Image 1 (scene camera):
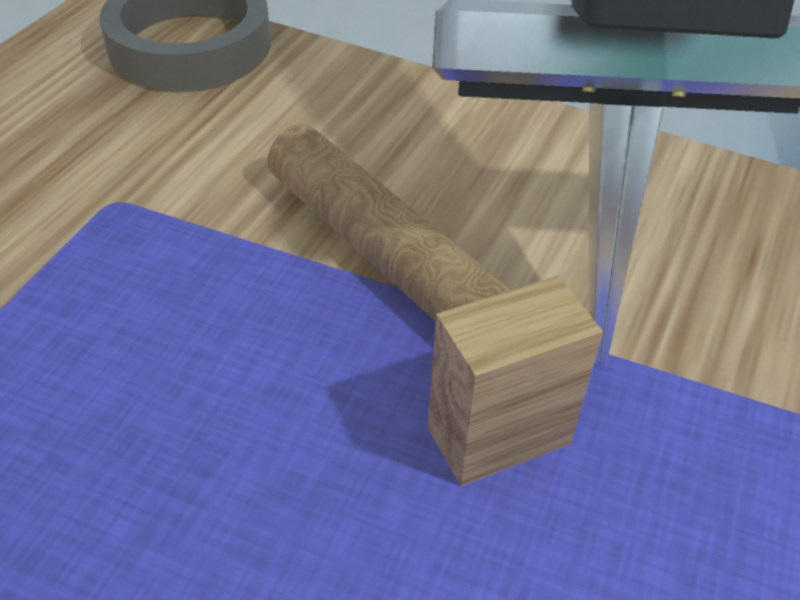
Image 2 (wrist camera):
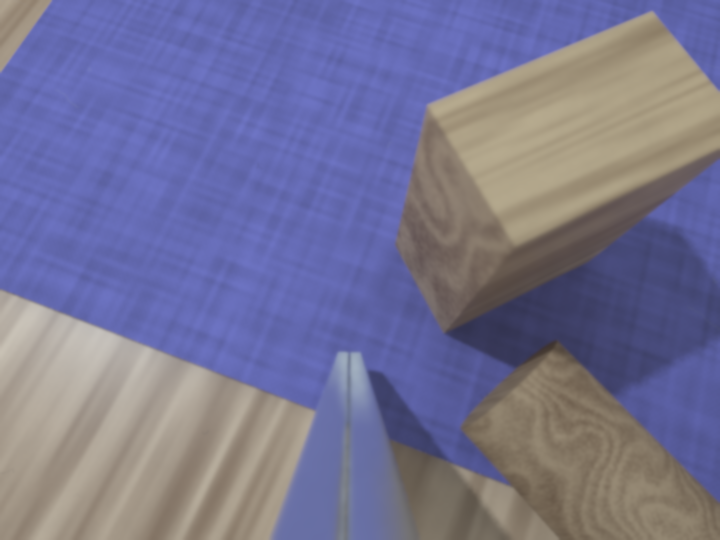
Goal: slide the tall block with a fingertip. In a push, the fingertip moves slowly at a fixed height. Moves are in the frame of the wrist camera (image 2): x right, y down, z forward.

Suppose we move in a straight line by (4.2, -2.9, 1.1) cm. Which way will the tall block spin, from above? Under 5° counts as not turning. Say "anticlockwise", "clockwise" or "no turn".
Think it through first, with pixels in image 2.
The push goes from (349, 370) to (499, 262).
In image 2, it goes mostly right.
The center of mass is at (528, 202). Projected to the push's height, it's at (498, 244).
The push's line passes below the center of mass.
Pushing right, below the center of mass, turns it counterclockwise.
Answer: anticlockwise
